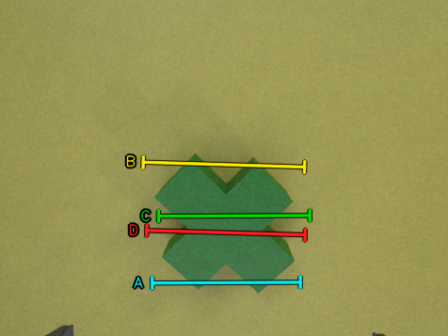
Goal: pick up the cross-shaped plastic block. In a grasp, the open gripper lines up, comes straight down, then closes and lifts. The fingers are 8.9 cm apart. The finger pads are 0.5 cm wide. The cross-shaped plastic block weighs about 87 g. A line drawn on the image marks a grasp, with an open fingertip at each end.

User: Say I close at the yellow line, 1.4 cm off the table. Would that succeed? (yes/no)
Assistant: no
